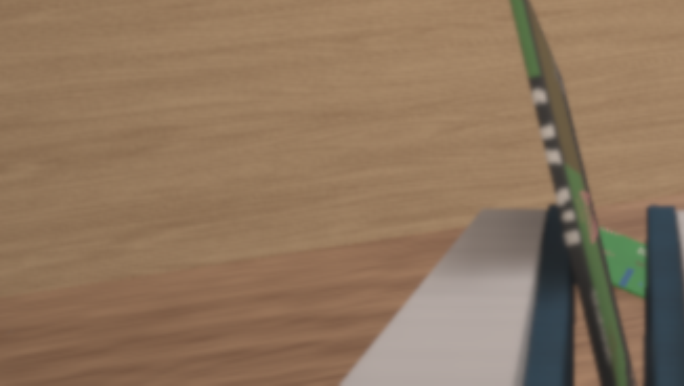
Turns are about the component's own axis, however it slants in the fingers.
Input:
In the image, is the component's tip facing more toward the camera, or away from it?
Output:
away
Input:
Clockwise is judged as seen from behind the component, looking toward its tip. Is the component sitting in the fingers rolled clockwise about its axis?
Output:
no
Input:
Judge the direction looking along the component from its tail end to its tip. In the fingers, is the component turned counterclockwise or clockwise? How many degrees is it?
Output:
16° counterclockwise
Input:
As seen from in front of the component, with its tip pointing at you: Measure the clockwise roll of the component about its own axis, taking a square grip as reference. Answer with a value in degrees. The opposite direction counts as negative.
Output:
16
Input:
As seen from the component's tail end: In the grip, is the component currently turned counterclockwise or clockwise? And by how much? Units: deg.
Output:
16° counterclockwise
